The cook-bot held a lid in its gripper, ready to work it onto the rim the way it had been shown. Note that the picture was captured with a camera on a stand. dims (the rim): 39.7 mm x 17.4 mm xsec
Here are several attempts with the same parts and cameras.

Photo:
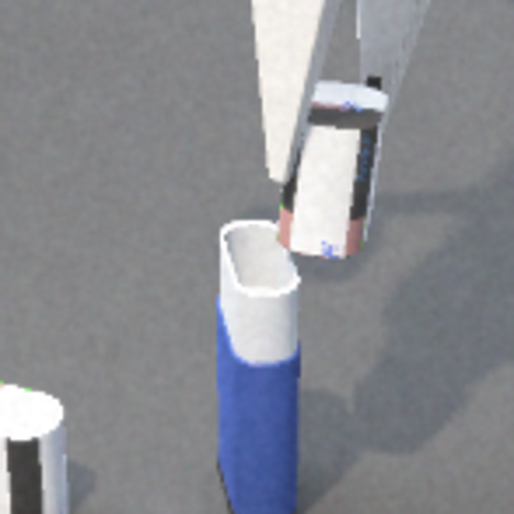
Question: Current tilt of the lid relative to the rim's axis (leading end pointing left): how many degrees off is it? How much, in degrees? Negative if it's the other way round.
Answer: +6

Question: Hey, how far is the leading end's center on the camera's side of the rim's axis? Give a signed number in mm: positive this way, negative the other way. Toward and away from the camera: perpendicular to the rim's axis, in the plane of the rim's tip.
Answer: -4
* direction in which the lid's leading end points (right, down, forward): [-0.07, 0.87, 0.48]

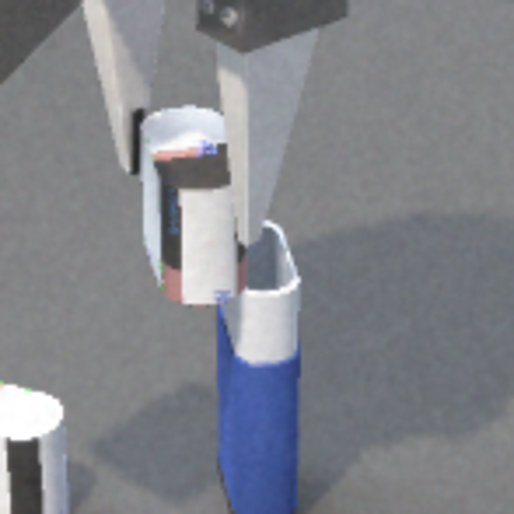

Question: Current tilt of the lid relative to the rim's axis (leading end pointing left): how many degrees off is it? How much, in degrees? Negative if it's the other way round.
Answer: 0

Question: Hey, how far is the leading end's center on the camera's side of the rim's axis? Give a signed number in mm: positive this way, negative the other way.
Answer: +2
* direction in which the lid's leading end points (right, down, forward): [0.05, 0.76, 0.65]

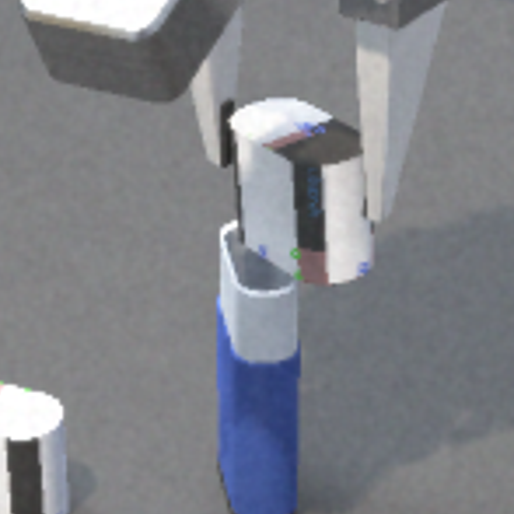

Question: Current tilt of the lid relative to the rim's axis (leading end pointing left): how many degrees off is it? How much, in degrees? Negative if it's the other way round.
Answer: -4
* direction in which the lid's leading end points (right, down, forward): [0.12, 0.79, 0.61]

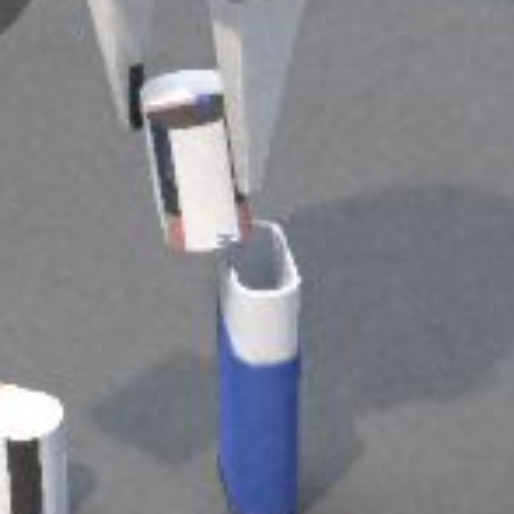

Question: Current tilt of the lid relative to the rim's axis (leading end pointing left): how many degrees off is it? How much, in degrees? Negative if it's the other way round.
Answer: -7

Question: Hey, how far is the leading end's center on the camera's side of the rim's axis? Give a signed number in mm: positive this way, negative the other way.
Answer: -10
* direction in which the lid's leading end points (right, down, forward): [0.17, 0.83, 0.53]

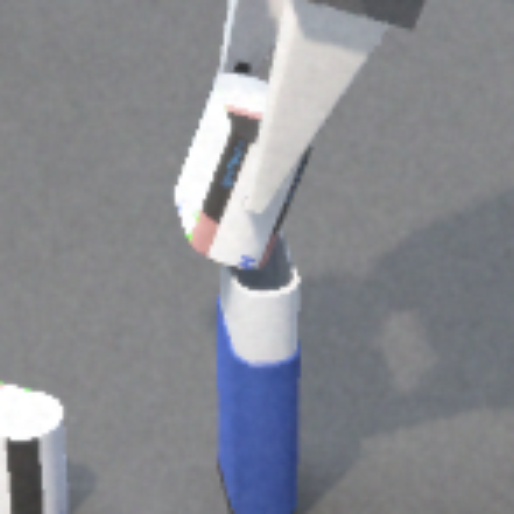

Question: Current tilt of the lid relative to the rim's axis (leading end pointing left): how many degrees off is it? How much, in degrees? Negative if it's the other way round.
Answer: +20

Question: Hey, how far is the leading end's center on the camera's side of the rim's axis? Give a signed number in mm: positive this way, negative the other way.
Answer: -9
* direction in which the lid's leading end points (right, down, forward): [-0.30, 0.76, 0.58]

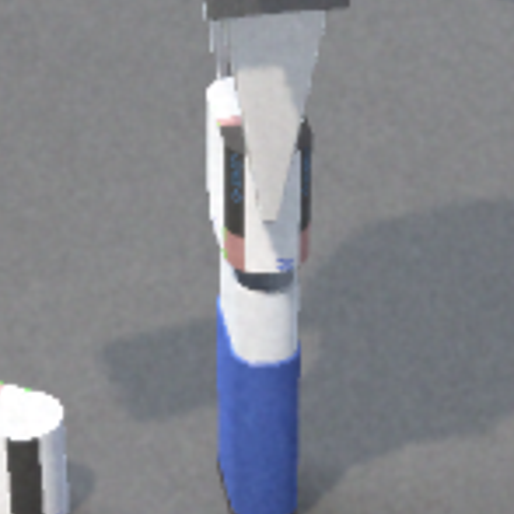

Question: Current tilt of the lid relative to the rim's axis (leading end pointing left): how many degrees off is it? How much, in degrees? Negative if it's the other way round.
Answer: 0

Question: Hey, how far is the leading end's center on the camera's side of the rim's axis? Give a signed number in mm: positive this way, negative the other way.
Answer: 0
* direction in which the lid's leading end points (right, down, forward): [0.05, 0.76, 0.65]

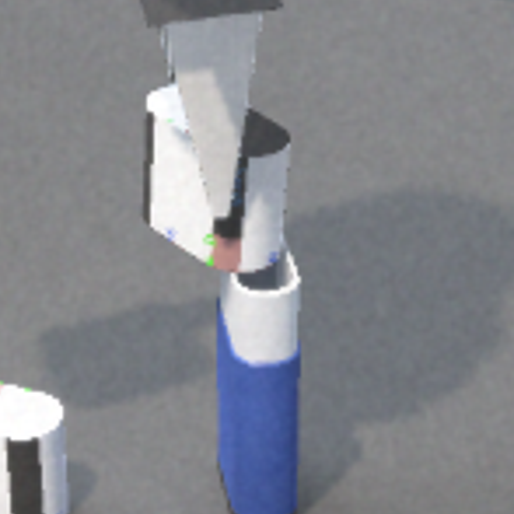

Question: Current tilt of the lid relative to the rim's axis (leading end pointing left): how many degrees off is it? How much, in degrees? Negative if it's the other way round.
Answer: +4

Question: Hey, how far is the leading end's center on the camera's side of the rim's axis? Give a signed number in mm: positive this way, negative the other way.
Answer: -11
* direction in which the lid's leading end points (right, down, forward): [-0.02, 0.76, 0.65]

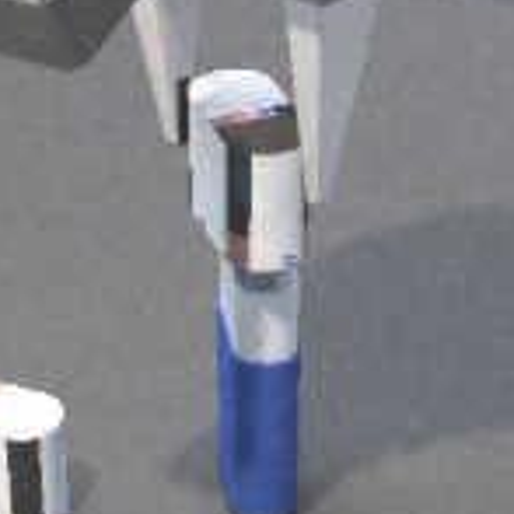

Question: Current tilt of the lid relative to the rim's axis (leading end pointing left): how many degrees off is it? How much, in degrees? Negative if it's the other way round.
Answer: 0

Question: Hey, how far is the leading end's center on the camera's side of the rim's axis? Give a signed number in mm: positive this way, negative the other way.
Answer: +5
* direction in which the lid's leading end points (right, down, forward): [0.04, 0.74, 0.67]
